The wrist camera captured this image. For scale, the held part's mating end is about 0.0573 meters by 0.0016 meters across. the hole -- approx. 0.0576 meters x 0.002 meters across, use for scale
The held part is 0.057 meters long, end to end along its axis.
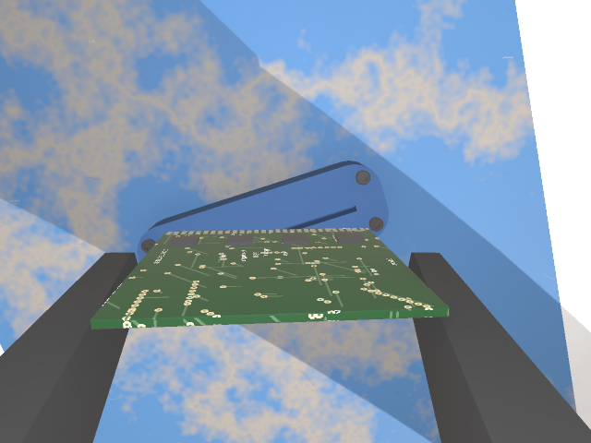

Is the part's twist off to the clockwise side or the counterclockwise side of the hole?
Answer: clockwise
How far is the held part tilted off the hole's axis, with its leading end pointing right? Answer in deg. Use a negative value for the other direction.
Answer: -2.6
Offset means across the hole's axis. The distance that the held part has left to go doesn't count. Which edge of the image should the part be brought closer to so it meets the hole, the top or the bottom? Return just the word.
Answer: bottom
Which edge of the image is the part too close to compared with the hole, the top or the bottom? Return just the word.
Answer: top
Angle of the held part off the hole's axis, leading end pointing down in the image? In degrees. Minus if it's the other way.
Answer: 0.8
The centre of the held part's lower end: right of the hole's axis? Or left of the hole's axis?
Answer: left
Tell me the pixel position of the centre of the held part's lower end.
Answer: [268, 232]
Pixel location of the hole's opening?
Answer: [276, 233]
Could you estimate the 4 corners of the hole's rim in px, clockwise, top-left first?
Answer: [197, 255], [354, 206], [355, 211], [199, 261]
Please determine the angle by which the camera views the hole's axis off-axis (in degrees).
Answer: 15.0 degrees
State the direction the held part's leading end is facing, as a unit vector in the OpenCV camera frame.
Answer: [-0.08, -0.22, 0.97]
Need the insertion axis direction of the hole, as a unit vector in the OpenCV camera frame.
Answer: [-0.03, -0.23, 0.97]
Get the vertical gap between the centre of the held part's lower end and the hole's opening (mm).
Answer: 24.8 mm
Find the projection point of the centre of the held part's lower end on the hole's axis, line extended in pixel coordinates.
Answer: [275, 256]
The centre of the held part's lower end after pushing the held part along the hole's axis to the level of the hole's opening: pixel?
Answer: [270, 213]
